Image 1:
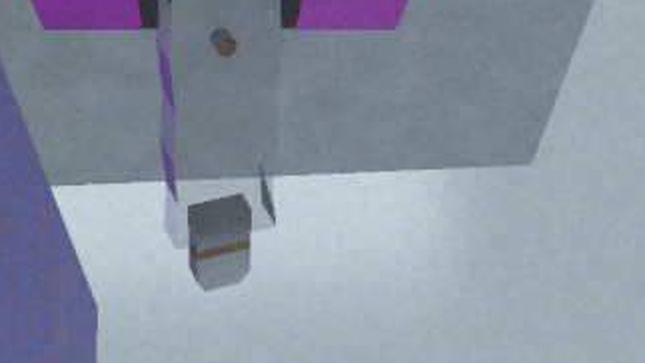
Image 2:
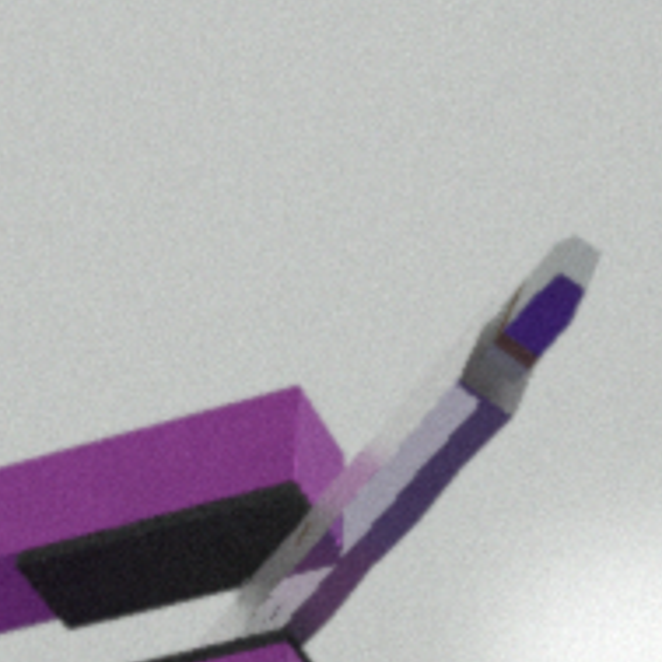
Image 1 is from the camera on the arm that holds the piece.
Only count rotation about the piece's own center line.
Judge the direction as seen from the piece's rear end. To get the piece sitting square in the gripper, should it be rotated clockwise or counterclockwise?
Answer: clockwise
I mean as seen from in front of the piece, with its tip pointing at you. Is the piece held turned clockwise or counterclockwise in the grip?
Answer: clockwise
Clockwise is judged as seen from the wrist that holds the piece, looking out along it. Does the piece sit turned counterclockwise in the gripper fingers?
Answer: yes
